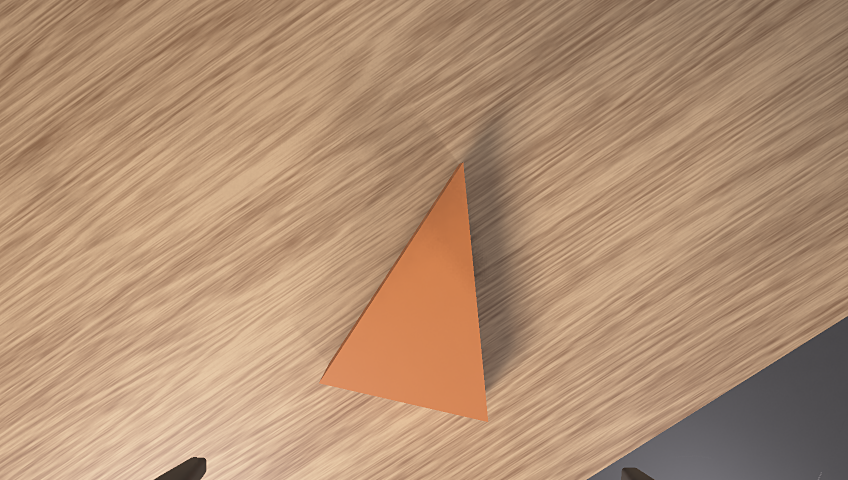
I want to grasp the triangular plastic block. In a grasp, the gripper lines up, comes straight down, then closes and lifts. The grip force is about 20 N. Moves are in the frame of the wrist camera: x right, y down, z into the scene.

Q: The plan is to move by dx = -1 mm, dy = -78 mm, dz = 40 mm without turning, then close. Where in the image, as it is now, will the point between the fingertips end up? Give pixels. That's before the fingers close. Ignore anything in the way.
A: (413, 189)

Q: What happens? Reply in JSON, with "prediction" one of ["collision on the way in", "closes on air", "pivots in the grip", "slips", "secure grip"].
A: {"prediction": "secure grip"}

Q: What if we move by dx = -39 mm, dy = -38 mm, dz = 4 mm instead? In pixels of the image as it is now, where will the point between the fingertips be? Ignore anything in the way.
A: (270, 321)

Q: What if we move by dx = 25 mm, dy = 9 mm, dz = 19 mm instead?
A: (500, 474)
